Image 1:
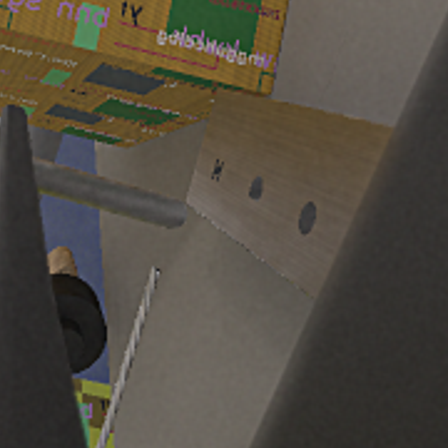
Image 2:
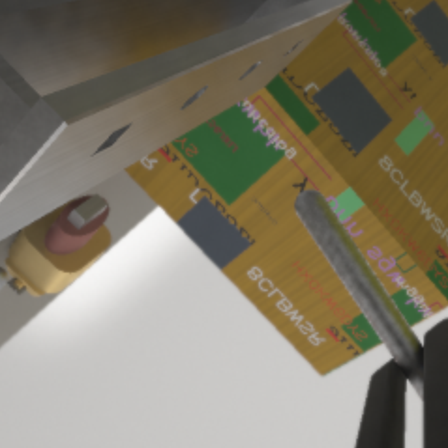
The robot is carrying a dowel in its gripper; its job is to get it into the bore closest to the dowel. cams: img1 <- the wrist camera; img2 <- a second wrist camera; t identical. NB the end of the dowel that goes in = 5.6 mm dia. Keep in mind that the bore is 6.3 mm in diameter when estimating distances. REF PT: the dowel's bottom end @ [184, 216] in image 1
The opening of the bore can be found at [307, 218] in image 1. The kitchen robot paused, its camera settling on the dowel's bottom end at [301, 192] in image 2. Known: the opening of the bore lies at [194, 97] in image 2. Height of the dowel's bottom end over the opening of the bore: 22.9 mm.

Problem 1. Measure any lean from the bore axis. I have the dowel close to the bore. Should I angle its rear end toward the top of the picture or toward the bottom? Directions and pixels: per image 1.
Bottom
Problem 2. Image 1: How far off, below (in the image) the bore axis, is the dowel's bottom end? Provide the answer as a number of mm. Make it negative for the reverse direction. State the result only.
4.9
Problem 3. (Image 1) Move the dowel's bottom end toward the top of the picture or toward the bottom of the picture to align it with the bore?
up
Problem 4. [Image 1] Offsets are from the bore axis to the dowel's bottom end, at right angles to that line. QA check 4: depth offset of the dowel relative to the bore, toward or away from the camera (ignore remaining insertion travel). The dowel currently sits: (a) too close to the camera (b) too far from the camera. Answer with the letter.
a
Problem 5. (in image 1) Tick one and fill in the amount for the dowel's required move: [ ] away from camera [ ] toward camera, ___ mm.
Away from camera, 1.7 mm
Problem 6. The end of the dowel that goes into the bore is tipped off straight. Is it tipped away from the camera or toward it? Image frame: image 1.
away
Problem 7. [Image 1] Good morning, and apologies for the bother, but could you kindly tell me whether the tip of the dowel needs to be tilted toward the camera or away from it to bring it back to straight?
Toward
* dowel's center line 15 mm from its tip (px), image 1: [109, 195]
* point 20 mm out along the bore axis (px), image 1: [203, 193]
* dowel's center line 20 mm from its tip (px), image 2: [367, 290]
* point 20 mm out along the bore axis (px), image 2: [276, 190]
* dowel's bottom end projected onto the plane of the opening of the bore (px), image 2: [205, 83]
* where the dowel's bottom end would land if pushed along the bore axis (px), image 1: [305, 245]
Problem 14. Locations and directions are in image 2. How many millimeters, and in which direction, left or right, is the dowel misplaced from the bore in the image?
3.0 mm, right
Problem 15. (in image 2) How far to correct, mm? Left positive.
3.0 mm
